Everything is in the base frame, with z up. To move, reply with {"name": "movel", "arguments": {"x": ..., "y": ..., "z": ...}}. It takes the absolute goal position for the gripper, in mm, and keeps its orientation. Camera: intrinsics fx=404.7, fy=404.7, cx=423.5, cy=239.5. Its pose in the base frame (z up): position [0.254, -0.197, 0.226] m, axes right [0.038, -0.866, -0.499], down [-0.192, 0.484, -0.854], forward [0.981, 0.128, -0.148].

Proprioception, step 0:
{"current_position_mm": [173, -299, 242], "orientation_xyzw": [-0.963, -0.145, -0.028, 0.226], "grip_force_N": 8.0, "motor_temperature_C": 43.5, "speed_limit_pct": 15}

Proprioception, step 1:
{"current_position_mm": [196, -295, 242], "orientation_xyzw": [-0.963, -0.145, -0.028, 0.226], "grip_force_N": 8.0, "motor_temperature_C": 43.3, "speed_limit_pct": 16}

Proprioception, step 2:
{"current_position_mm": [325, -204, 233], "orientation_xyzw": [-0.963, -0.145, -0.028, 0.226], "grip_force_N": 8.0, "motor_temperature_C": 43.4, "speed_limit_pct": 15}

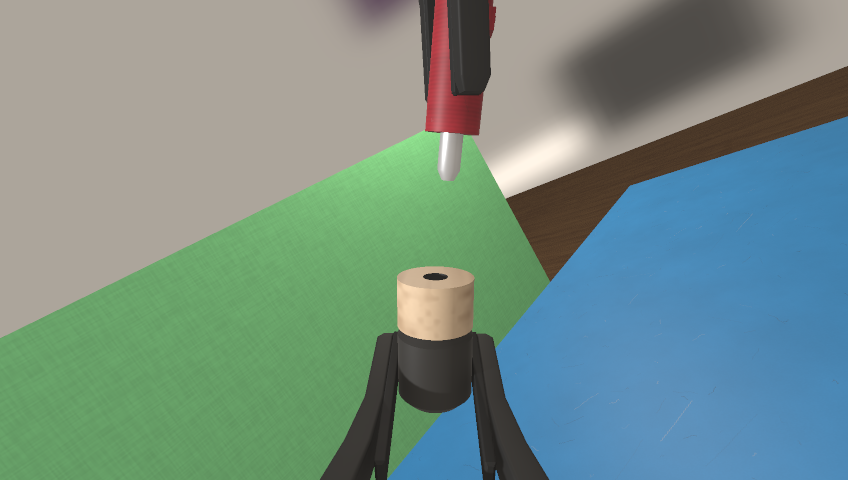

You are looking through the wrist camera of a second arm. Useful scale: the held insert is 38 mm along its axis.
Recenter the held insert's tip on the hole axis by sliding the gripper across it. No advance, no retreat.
{"name": "movel", "arguments": {"x": 323, "y": -202, "z": 234}}

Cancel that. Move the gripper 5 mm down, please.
{"name": "movel", "arguments": {"x": 325, "y": -204, "z": 228}}

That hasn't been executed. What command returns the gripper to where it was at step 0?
{"name": "movel", "arguments": {"x": 173, "y": -299, "z": 242}}
